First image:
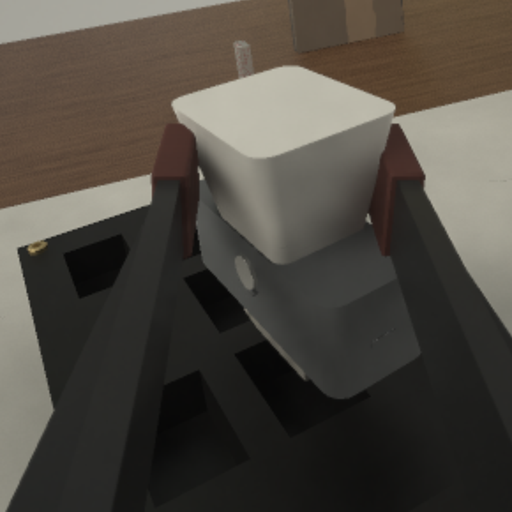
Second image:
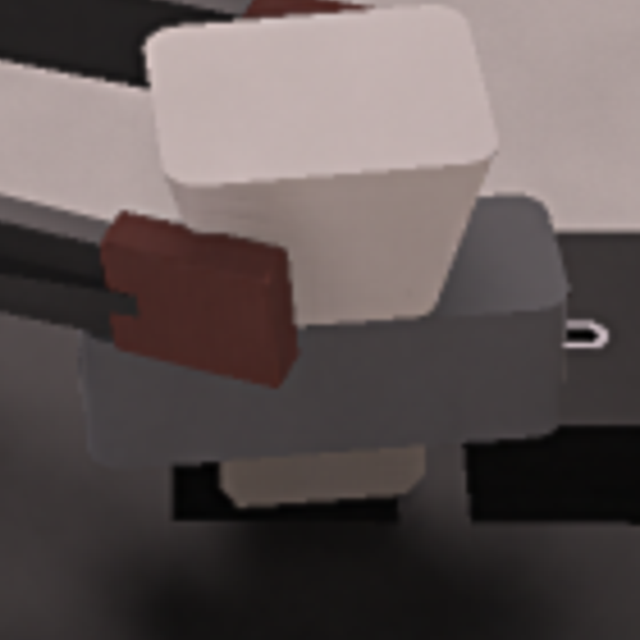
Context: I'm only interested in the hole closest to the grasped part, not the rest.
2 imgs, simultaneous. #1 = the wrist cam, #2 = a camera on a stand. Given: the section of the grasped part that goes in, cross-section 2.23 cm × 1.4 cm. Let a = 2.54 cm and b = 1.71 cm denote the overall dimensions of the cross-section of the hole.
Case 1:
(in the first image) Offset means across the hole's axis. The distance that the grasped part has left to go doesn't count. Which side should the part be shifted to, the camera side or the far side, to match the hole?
The camera side, 5 mm.
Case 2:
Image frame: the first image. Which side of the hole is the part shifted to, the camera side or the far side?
The far side, 5 mm.
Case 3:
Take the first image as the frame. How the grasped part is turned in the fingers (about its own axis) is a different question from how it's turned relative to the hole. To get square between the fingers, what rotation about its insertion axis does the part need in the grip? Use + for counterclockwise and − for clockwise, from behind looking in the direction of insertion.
-30°
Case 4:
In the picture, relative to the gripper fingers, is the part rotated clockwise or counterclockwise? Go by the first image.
It's rotated counterclockwise.
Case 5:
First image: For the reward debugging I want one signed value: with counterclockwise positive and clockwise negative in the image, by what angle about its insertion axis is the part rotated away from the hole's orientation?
5°
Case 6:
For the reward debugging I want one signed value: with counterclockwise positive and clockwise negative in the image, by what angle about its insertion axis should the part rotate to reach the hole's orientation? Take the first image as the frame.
-5°
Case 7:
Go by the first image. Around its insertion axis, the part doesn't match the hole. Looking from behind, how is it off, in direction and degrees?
Counter-clockwise by 5°
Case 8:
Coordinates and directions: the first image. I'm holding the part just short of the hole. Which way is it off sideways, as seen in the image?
Right.
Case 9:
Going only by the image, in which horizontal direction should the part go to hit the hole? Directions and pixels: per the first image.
Leftward
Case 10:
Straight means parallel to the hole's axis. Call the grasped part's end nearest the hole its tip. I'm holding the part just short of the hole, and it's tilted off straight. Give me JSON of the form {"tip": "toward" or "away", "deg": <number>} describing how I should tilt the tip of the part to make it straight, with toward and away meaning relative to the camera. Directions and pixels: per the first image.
{"tip": "toward", "deg": 2}
